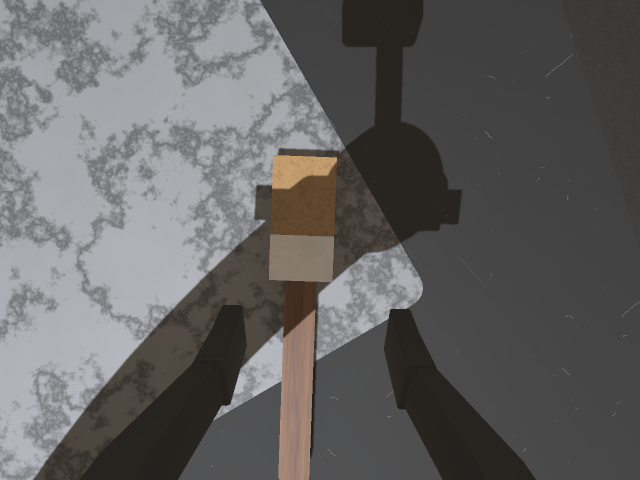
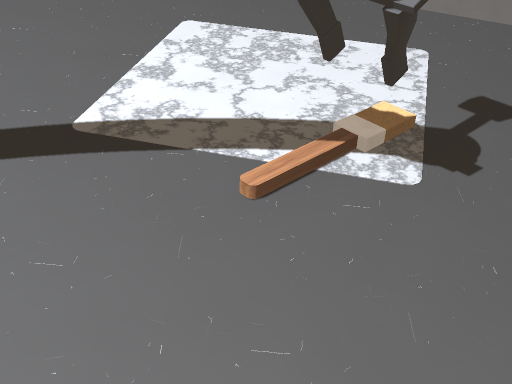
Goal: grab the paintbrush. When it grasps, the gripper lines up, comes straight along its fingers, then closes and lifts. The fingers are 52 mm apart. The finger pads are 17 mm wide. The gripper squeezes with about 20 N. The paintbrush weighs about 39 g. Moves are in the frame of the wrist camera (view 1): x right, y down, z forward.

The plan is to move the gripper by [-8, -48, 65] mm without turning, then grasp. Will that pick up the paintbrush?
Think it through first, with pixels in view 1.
Open fingertips: [258, 211] and [348, 214]
Their height above the table: 11 mm
Way in: clear.
The fingers overlap it by 5 mm from their tips.
Width at the pads: 36 mm
Once gripped, the pads press on it head-on.
Weight: about 39 g
Center of mass: [300, 294]
The pads can hold that.
Answer: Yes.

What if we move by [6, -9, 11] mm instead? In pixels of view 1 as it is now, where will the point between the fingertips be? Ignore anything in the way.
[331, 298]

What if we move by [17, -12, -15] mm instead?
[369, 303]

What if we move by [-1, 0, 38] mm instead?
[315, 306]
